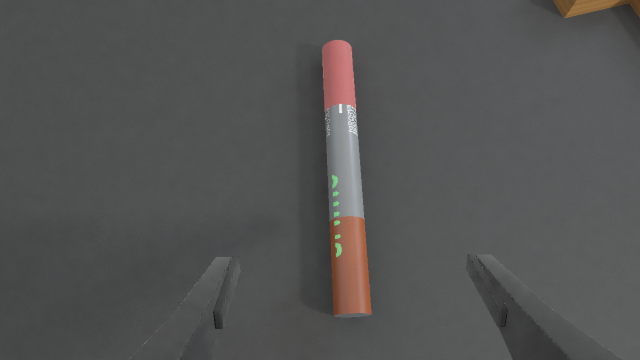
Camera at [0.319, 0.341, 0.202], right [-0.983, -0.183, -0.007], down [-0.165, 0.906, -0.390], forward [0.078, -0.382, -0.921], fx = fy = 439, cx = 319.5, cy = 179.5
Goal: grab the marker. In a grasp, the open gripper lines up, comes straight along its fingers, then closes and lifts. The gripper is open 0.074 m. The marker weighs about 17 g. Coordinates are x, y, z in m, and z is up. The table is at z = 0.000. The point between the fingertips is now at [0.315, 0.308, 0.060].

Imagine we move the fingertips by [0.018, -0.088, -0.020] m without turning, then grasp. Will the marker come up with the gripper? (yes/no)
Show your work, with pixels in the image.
Open fingertips: [257, 74] and [422, 72]
Their height above the table: 0.040 m
Way in: clear.
Between the pads: nothing. They close 0.030 m short of it.
Answer: no
